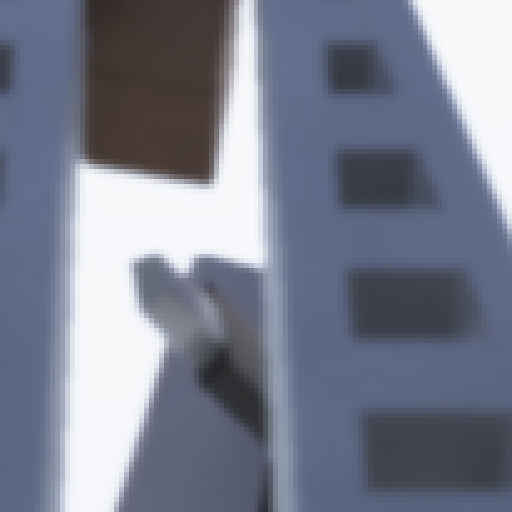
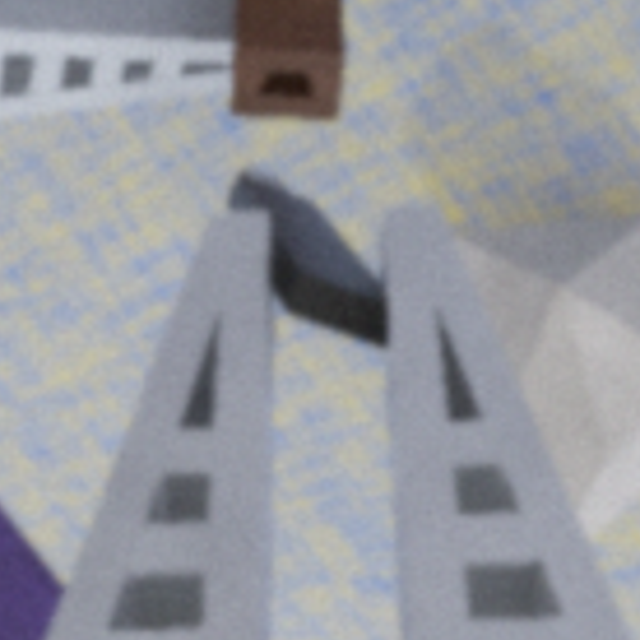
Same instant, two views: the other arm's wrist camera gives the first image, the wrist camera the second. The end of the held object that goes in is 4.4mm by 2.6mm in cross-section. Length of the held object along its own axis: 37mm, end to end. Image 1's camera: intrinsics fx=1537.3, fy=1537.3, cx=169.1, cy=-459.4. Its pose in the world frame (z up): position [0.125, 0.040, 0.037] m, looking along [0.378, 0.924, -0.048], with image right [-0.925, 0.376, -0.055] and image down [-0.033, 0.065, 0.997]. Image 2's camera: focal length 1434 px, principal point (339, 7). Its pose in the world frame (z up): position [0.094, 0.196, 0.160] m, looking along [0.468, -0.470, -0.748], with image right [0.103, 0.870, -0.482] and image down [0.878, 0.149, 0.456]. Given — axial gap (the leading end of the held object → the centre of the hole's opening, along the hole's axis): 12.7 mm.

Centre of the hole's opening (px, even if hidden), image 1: (162, 112)
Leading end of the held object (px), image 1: (148, 278)
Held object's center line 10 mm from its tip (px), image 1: (229, 355)
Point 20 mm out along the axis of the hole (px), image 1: (153, 317)
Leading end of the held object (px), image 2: (258, 185)
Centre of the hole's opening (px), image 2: (287, 85)
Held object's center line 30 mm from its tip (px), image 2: (322, 279)
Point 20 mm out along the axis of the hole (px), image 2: (286, 250)
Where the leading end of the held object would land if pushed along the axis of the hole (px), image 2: (260, 84)
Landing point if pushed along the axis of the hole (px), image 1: (153, 142)
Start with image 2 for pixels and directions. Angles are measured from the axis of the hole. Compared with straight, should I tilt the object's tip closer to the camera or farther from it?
Closer to the camera.
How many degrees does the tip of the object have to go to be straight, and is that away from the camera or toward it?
33.8°, toward the camera
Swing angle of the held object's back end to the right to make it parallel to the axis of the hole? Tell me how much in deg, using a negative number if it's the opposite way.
-8.6
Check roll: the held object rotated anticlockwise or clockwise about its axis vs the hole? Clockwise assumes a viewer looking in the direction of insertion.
Clockwise
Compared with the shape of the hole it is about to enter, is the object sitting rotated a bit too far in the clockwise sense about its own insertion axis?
Yes
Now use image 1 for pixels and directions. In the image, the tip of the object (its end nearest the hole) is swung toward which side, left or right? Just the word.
left
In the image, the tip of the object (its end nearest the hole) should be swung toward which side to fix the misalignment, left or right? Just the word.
right
